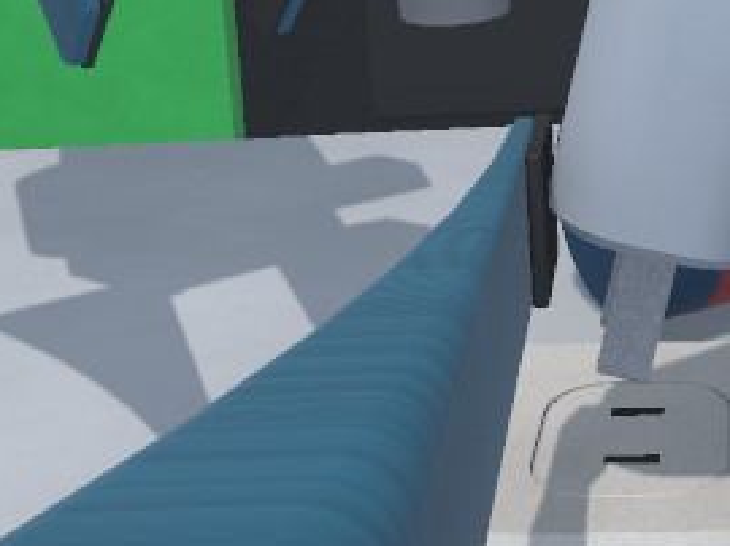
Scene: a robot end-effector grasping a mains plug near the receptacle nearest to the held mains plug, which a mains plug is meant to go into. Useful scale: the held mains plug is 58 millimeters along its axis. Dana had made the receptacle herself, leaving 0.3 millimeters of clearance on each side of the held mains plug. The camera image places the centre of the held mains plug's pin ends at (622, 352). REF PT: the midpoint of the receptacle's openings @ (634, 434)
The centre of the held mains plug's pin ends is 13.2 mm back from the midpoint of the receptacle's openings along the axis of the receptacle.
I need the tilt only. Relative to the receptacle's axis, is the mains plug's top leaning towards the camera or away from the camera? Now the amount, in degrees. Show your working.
If it were straight, the mains plug would be seen about 66° from end-on
It's seen about 65° from end-on
Its top leans 66 - 65 = 1° towards the camera, so its tip points away from the camera
Answer: towards, 1 degree

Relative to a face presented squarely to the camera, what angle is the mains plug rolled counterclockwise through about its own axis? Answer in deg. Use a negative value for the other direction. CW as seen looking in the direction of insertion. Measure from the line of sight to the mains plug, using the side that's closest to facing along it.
5

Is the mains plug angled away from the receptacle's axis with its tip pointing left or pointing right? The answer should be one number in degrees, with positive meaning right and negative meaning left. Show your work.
Tip at (622, 352)
30 mm back along its center line: (677, 122)
If it were straight, that would be at (612, 114)
The difference has a component of 64.9 px right
At about 8.41 px/mm, that's 64.9 / 8.41 = 7.7 mm
Its top leans asin(7.7 / 30) = 15° that way, so its tip points left
Answer: -15

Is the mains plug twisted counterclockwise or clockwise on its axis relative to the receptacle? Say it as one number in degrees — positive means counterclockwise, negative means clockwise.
3

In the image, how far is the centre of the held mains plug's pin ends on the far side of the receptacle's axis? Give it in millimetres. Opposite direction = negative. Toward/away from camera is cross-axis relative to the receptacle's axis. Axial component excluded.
-4.9
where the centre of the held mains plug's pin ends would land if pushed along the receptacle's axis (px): (627, 453)
